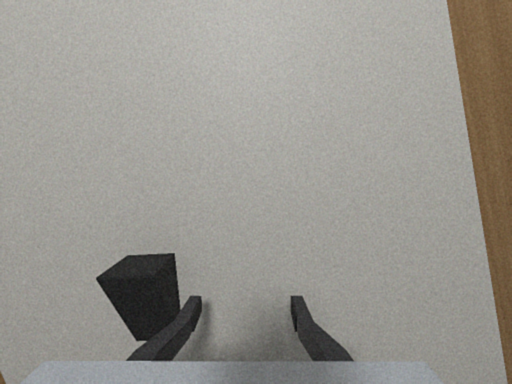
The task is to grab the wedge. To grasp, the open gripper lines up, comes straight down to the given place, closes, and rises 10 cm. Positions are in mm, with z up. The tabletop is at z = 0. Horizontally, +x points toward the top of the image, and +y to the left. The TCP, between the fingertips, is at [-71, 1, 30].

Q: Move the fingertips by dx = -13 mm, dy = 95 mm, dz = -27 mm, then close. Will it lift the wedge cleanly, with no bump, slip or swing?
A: No.

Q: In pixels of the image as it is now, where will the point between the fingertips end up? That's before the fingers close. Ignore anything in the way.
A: [132, 298]

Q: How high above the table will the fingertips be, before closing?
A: 3 mm
